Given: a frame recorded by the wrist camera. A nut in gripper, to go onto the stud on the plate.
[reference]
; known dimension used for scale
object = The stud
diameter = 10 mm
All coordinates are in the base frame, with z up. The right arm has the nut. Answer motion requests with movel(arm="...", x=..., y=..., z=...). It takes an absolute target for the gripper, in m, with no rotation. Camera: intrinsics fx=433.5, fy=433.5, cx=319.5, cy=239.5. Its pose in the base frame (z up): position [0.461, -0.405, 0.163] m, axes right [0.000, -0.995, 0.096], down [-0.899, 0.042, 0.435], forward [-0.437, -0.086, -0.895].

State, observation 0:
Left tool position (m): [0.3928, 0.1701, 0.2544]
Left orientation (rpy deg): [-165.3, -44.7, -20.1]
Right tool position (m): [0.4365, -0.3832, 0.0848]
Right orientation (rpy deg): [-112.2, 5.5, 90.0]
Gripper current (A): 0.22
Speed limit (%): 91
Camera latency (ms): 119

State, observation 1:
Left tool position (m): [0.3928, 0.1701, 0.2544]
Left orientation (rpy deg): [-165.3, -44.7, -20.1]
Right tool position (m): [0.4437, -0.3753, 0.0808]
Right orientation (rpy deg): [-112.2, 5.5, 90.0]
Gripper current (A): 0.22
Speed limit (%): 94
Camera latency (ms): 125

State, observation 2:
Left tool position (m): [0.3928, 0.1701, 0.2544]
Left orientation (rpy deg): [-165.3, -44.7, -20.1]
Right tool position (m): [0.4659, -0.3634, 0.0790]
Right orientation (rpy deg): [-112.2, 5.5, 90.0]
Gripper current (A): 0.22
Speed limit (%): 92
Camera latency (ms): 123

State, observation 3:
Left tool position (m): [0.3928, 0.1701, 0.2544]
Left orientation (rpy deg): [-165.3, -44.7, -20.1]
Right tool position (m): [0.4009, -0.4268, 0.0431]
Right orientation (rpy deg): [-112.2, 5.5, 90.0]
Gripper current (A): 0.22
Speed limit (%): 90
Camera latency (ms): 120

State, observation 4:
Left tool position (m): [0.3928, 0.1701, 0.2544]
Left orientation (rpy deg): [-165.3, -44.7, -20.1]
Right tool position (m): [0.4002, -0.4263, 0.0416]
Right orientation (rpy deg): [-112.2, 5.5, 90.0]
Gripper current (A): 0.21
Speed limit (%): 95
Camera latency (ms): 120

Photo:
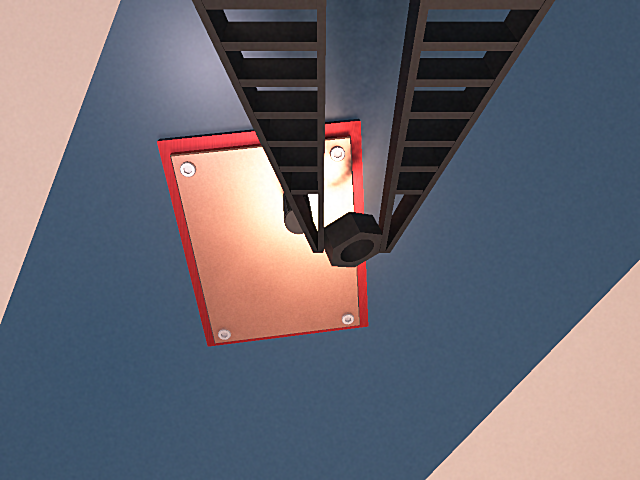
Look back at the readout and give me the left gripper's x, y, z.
[0.3928, 0.1701, 0.2544]
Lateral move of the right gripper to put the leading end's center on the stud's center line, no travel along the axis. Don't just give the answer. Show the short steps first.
Now at [0.4002, -0.4263, 0.0416]
Move by [-0.0008, 0.0145, 0.0000]
x: 0.4002 - 0.0008 = 0.3994
y: -0.4263 + 0.0145 = -0.4118
z: 0.0416 + 0.0000 = 0.0416
Answer: movel(arm="right", x=0.3994, y=-0.4118, z=0.0416)
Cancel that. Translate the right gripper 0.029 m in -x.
movel(arm="right", x=0.3712, y=-0.4263, z=0.0416)
